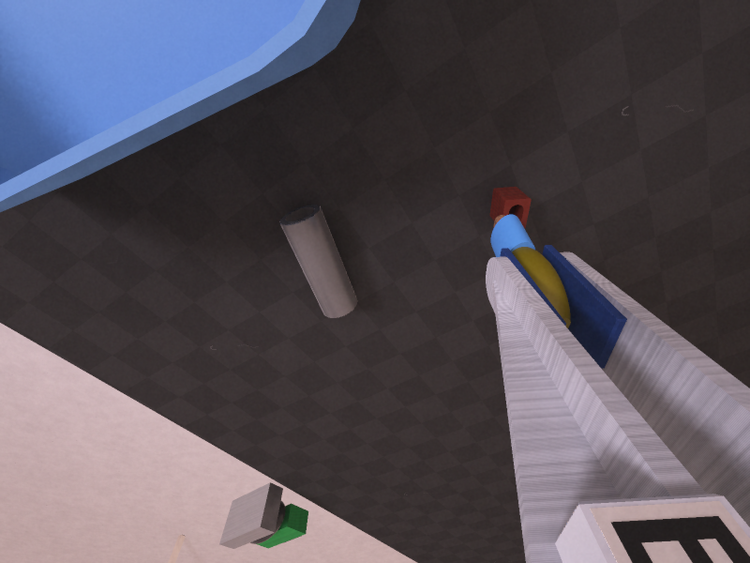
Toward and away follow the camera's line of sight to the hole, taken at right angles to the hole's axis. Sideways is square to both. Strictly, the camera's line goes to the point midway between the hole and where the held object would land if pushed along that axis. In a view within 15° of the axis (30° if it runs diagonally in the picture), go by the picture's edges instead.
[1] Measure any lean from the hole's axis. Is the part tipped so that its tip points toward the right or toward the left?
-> Its tip points toward the right.
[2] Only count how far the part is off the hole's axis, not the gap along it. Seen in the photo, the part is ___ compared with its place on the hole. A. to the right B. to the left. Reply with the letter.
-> B
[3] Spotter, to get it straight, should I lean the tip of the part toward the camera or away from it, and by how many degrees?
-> Away from the camera, 6°
